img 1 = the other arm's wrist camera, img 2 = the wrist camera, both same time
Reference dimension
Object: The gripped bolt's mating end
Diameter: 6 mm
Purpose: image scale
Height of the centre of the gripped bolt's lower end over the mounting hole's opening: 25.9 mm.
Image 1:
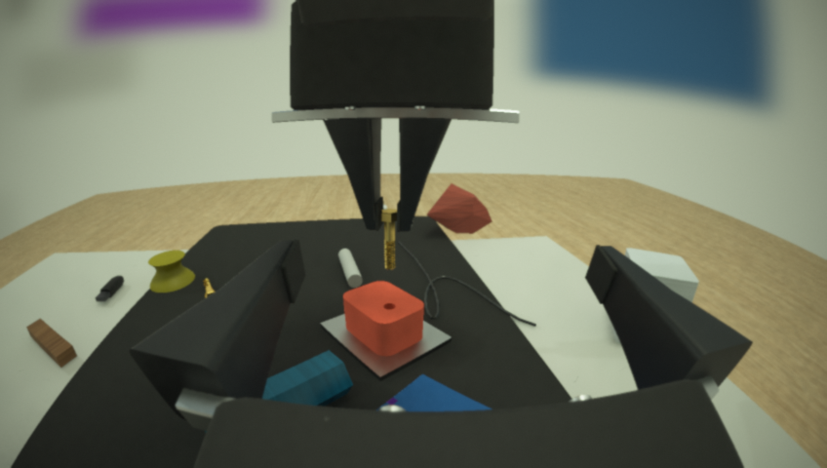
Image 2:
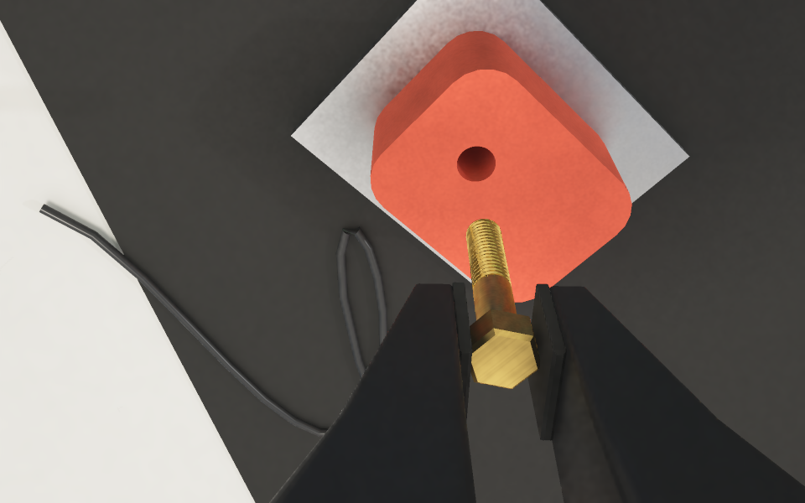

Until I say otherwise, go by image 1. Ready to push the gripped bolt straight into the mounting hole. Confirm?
Not yet. Shift the gripped bolt 0.7 mm left. Then slide it straight in.
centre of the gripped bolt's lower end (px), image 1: (390, 267)
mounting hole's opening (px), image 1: (389, 306)
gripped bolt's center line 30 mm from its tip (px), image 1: (389, 217)
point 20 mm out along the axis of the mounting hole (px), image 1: (388, 277)
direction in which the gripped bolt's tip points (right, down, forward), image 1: [-0.02, 0.94, 0.33]
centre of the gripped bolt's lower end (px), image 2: (483, 233)
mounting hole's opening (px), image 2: (476, 164)
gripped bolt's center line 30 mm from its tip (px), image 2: (500, 344)
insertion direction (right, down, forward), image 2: [0.00, -0.53, 0.85]
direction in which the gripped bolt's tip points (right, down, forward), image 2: [0.01, -0.53, 0.85]
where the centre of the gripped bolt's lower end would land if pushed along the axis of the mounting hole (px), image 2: (472, 166)
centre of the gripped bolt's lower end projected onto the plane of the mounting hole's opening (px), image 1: (390, 306)

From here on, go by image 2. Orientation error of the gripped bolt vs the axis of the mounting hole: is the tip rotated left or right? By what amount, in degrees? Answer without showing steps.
0°
